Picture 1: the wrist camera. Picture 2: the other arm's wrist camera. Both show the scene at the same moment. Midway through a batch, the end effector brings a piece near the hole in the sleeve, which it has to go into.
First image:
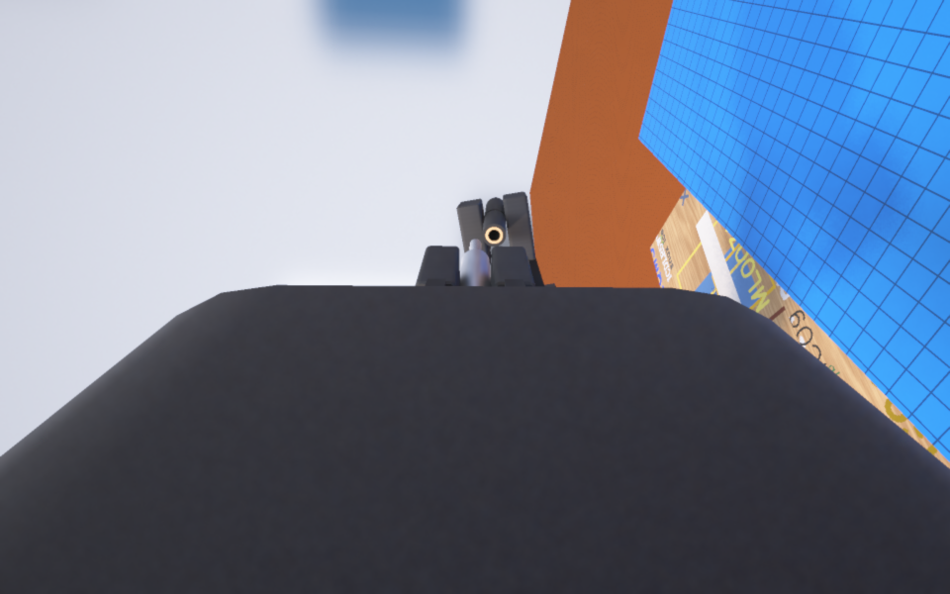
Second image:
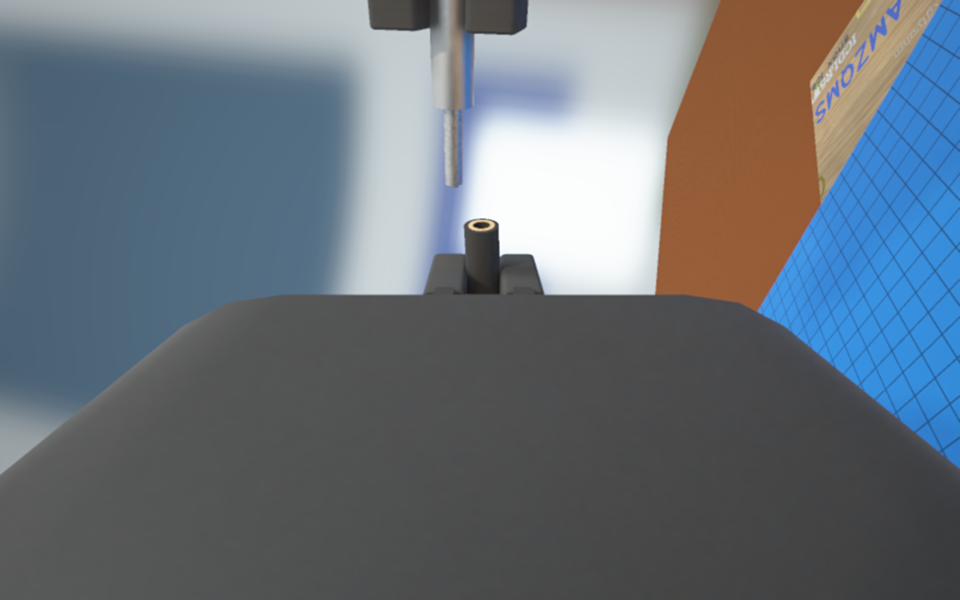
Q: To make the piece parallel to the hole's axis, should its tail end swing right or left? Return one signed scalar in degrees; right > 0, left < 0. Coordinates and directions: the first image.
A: -3
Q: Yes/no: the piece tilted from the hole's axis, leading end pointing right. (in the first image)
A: no
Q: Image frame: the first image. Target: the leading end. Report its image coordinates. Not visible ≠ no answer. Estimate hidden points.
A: (475, 243)
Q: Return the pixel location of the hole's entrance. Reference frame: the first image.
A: (494, 235)
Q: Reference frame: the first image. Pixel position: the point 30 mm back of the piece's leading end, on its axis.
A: (475, 277)
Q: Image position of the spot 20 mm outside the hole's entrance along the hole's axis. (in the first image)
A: (493, 254)
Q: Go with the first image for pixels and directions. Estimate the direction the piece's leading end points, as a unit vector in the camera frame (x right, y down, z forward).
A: [0.00, -0.42, 0.91]
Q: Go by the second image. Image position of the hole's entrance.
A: (481, 225)
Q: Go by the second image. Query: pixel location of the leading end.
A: (453, 185)
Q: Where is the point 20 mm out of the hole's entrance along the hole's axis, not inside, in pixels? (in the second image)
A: (478, 142)
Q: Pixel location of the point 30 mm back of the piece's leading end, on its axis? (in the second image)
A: (452, 42)
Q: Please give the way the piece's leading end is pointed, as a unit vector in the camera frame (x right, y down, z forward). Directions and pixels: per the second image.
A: [-0.02, 0.84, 0.54]
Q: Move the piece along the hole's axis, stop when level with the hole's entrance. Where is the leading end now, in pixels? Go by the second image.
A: (456, 224)
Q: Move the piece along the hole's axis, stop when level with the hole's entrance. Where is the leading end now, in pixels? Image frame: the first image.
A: (476, 235)
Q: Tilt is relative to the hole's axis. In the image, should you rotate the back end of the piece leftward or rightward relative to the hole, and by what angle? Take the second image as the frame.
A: Leftward, 3°
